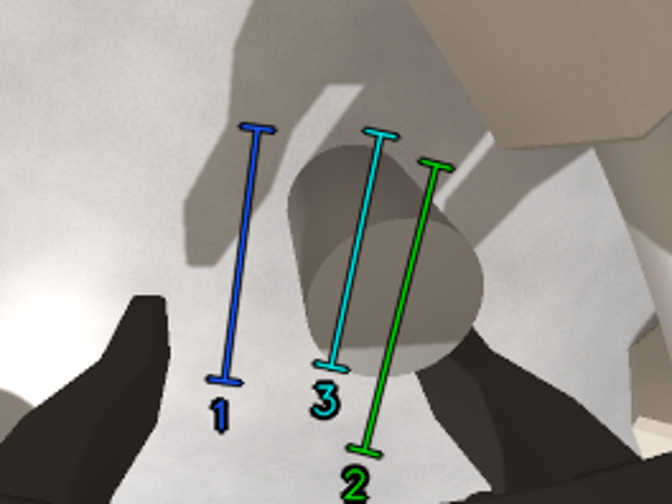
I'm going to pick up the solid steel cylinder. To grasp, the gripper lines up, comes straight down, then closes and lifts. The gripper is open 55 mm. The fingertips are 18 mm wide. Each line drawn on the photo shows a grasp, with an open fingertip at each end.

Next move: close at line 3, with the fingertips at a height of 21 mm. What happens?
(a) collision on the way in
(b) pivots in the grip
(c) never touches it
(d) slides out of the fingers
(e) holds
e
